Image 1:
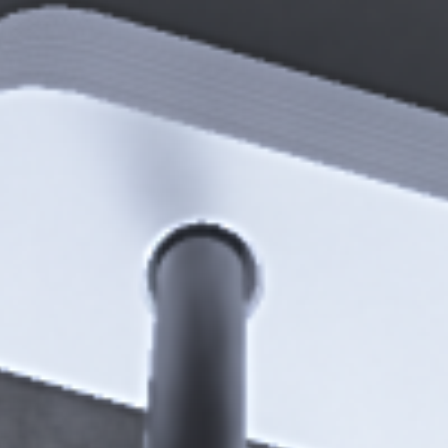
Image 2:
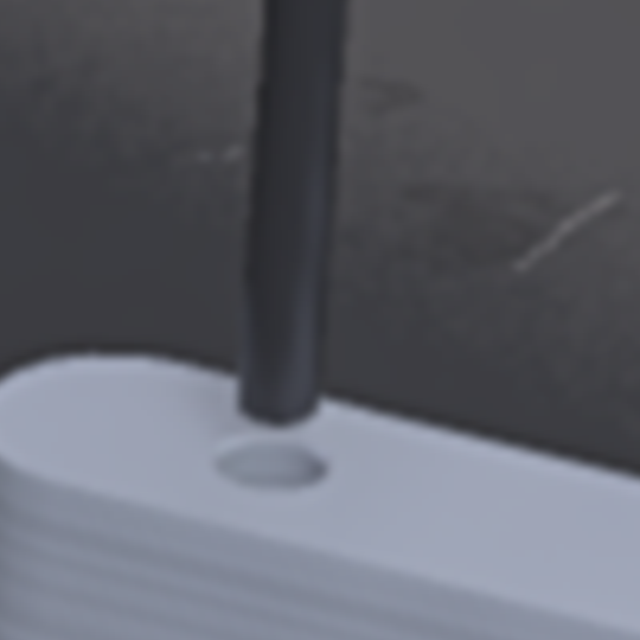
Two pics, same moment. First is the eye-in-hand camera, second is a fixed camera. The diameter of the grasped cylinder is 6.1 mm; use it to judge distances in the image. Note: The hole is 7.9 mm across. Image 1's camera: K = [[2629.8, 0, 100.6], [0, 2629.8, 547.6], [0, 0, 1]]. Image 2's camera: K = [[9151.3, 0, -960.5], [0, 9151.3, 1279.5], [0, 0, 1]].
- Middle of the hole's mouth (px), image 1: (201,278)
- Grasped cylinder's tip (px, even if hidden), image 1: (201,277)
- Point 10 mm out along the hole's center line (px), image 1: (200,325)
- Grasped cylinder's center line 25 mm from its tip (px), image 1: (196,406)
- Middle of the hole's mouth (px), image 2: (271,460)
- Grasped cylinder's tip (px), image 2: (276,411)
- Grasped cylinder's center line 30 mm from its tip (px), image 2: (304,36)
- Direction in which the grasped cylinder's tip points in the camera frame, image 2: [0.01, 0.84, 0.55]
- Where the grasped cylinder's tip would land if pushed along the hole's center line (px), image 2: (273,453)
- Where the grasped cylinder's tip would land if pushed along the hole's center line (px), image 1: (201,262)
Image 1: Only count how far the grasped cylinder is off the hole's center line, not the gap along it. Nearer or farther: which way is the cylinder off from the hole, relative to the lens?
Nearer
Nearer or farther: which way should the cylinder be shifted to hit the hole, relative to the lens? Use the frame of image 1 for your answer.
Farther
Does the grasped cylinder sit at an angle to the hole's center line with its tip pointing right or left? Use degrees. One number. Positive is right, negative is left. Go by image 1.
0.0
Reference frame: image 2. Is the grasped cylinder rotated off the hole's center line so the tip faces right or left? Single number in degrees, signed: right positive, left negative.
0.0
